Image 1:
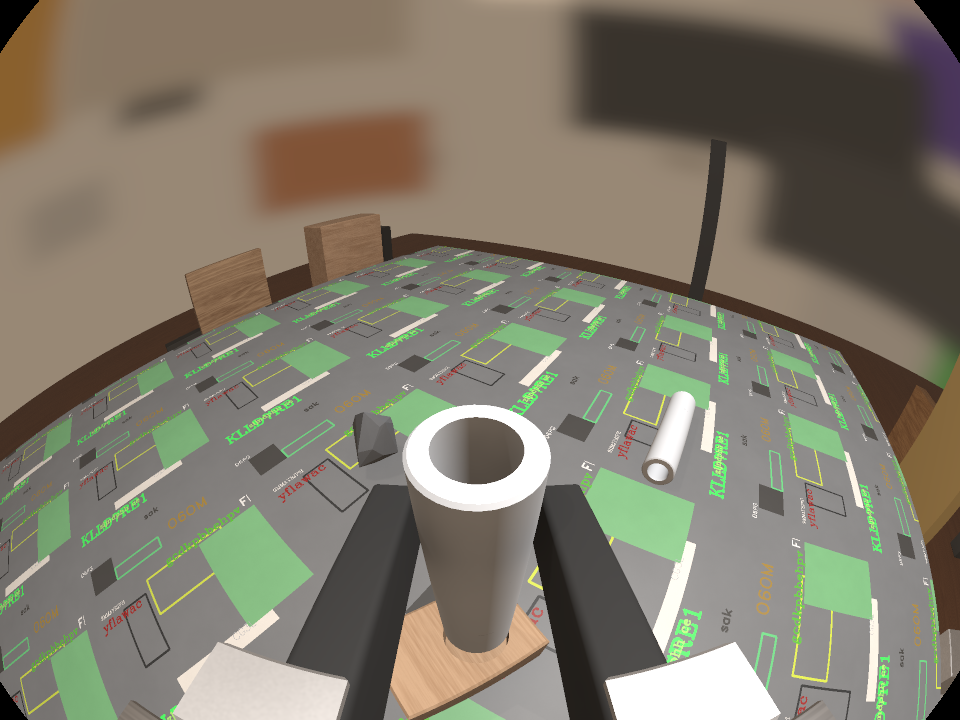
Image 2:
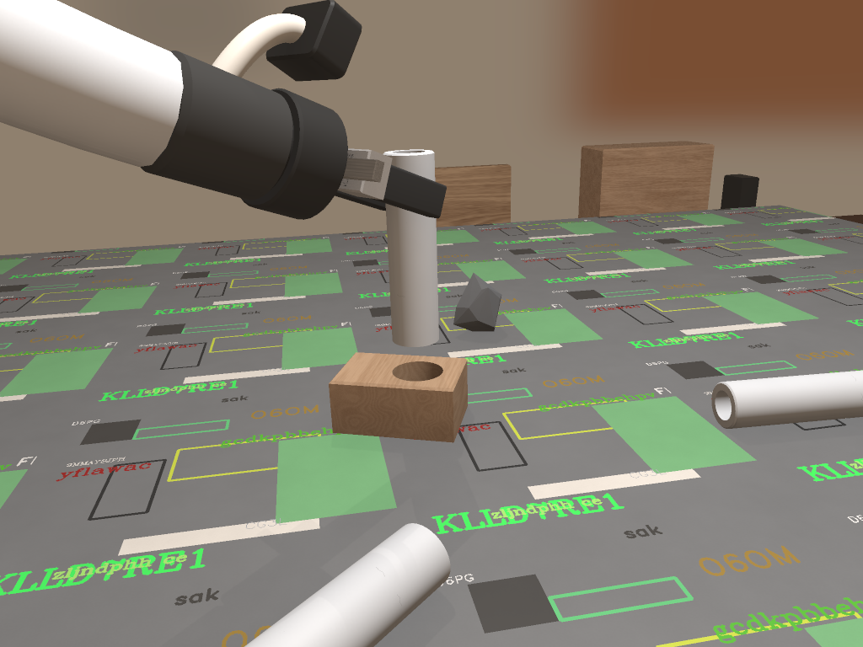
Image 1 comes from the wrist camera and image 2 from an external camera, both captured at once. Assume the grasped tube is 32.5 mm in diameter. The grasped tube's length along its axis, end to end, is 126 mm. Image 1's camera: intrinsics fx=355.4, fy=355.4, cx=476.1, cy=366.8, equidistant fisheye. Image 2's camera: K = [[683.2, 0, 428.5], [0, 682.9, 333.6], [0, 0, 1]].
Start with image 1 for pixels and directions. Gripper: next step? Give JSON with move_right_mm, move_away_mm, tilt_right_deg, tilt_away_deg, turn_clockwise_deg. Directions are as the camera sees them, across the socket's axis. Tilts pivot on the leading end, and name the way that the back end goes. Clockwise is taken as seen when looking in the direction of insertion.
{"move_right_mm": -0.3, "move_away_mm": 1.0, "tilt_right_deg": 0, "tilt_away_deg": 0, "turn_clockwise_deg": 0}
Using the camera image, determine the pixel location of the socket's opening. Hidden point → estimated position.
(476,633)
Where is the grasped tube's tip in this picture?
(476,623)
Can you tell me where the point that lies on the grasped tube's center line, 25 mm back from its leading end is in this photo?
(476,607)
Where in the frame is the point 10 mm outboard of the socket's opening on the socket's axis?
(476,629)
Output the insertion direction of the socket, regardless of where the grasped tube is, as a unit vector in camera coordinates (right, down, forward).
[0.00, 0.85, 0.53]
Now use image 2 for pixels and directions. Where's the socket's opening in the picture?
(417,371)
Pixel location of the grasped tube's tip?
(415,338)
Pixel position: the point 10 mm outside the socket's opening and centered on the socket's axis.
(417,357)
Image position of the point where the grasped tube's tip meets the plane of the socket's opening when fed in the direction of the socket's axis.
(416,371)
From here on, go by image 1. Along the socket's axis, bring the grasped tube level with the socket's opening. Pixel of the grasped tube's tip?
(476,635)
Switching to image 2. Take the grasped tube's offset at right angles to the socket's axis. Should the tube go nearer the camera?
No
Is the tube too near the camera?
Yes
